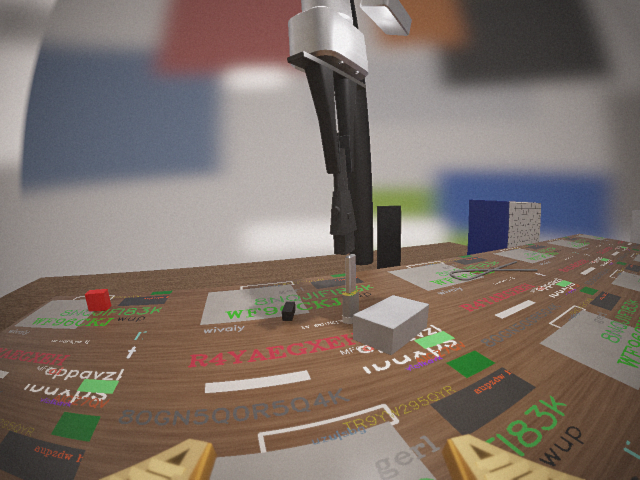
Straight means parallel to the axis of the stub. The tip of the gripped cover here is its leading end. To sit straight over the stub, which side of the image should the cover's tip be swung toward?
Left
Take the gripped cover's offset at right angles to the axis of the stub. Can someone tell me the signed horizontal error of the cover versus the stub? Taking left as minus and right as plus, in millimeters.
-6.2 mm
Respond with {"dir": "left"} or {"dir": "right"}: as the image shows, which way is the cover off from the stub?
{"dir": "left"}
